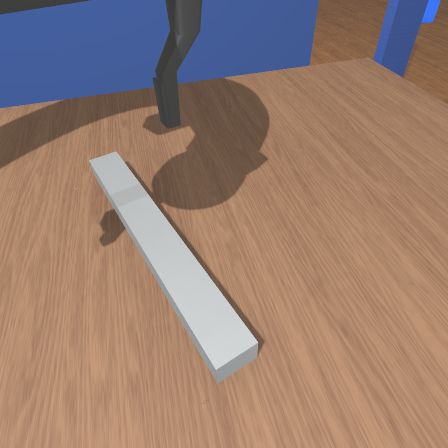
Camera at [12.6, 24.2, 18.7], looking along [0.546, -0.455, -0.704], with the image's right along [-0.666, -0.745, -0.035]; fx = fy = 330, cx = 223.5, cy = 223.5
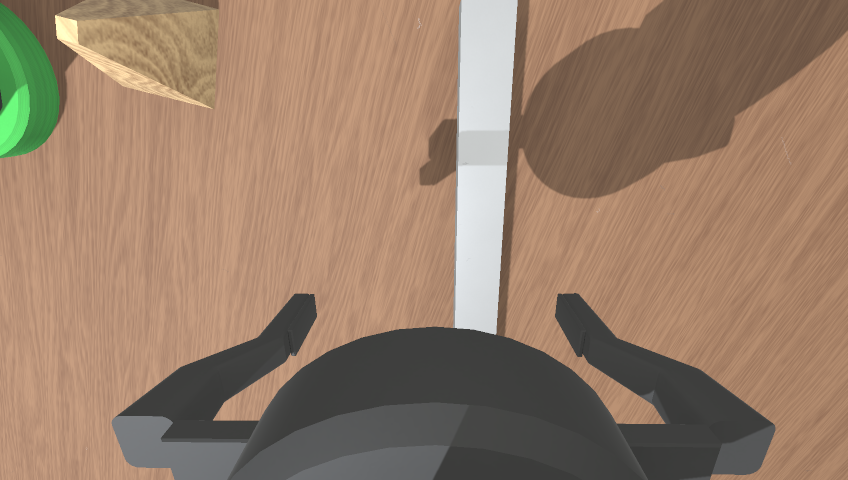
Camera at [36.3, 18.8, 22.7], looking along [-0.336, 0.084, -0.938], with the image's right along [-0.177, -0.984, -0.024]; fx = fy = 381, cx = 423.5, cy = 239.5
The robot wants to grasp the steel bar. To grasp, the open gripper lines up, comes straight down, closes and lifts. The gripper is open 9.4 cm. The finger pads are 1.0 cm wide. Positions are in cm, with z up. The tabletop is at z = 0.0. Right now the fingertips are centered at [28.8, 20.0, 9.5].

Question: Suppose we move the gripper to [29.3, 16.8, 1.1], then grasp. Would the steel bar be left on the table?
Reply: No.

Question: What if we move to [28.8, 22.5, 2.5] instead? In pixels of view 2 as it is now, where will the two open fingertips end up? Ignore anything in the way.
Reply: [310, 249] and [474, 248]

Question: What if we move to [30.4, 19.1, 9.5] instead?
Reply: [329, 266] and [579, 265]
